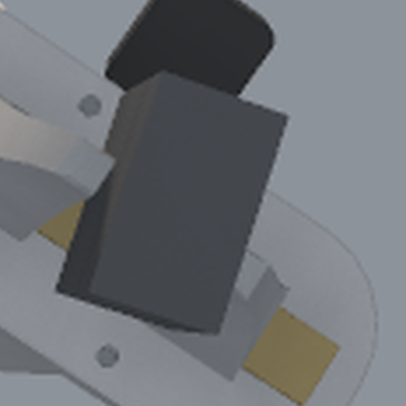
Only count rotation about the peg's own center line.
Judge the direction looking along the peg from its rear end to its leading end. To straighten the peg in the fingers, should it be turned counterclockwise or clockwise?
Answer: Counterclockwise
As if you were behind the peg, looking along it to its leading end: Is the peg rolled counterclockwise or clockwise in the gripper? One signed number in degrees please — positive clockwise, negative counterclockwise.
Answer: 15
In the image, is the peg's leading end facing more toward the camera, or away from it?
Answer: Toward
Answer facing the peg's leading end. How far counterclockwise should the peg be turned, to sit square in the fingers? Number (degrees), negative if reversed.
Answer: -15
